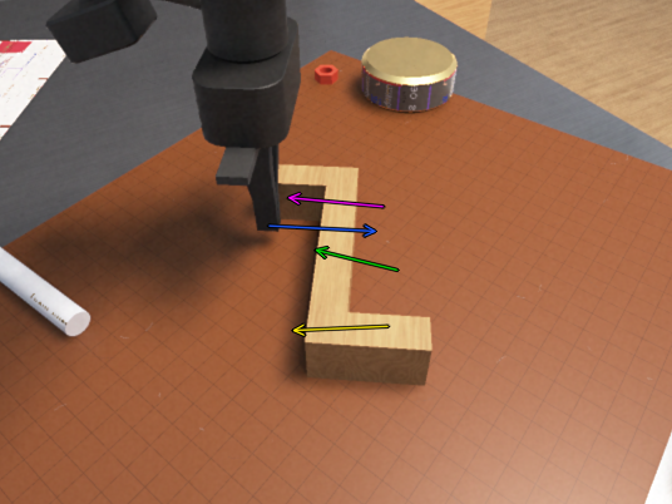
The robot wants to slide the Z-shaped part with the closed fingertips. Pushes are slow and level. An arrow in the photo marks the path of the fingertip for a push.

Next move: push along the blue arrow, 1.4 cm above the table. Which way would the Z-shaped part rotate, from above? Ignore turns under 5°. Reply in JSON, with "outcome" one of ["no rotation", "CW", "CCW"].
{"outcome": "CW"}
